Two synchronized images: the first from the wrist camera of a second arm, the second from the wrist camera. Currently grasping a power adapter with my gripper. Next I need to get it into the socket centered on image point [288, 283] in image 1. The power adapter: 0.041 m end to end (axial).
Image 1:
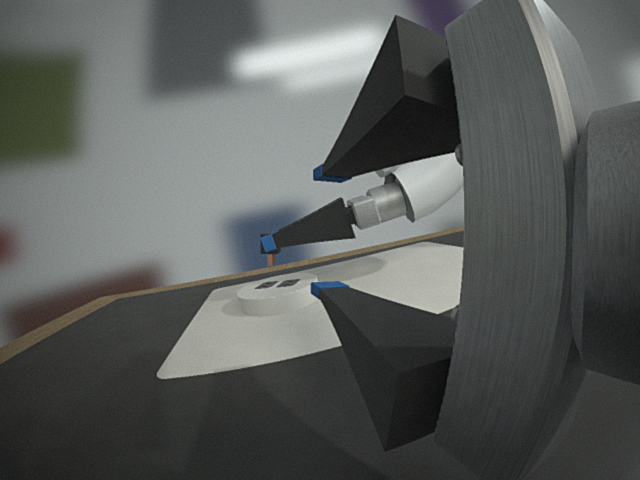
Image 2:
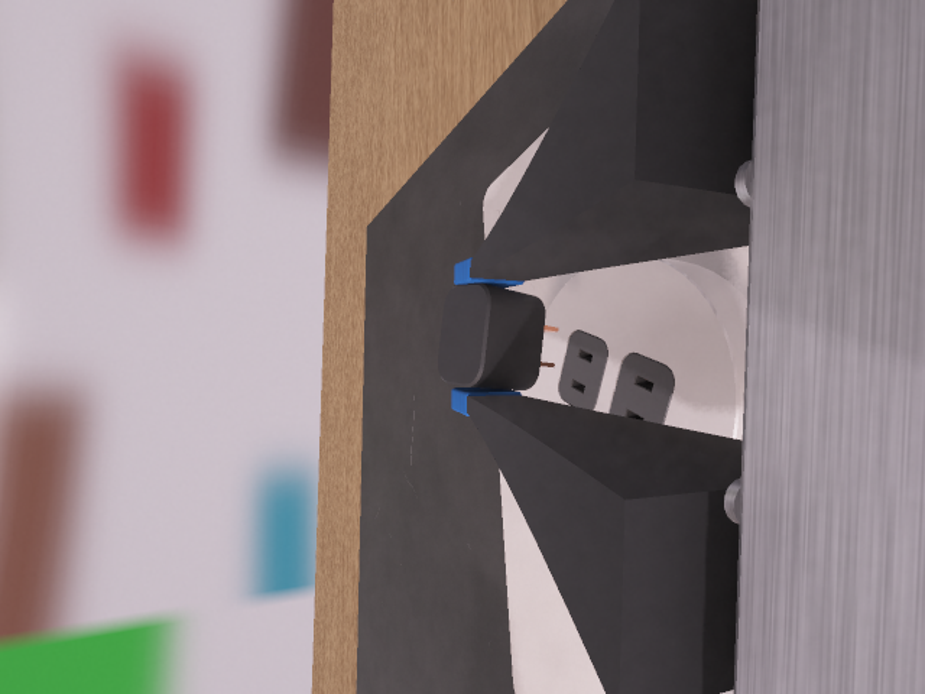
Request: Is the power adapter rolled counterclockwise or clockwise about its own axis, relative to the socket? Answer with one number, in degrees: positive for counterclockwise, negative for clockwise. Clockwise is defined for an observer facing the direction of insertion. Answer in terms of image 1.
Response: 15
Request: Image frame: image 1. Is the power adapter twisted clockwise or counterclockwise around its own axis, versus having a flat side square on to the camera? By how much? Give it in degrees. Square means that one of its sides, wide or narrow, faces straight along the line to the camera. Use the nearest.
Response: Can't tell exactly from this view: somewhere between 21° clockwise and 22° counterclockwise. I'd look again from closer, or from another side.
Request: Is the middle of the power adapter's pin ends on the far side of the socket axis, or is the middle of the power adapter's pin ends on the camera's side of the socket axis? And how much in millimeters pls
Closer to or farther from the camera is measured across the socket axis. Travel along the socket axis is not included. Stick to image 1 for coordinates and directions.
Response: 21.0 mm to the far side
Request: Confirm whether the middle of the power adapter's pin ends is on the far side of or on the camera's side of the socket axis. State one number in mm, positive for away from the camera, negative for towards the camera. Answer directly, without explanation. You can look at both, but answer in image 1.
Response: 21.0
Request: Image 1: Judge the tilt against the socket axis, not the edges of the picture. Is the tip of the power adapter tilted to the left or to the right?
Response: The tip is tilted to the left.
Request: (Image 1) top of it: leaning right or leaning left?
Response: right
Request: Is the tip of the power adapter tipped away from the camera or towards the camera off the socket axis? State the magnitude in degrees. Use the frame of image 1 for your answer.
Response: 1° towards
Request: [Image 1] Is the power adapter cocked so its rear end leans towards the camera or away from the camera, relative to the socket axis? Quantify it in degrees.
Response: 1° away
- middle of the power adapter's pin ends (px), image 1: (271, 265)
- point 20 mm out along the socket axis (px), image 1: (284, 267)
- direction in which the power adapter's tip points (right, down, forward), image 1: [-0.01, 1.00, 0.06]
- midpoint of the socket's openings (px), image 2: (638, 400)
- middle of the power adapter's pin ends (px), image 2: (550, 347)
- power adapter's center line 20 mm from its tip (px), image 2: (510, 341)
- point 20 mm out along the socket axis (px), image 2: (593, 400)
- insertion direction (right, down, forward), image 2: [0.89, 0.05, 0.45]
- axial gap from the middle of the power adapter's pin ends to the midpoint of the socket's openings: 22.7 mm
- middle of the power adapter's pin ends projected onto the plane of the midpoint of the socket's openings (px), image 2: (598, 350)
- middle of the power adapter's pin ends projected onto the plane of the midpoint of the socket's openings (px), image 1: (274, 282)
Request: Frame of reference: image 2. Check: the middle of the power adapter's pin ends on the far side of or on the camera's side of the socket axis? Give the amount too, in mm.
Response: 20.1 mm to the far side
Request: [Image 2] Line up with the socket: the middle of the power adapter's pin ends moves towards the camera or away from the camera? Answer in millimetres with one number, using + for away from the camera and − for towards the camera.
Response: -20.1
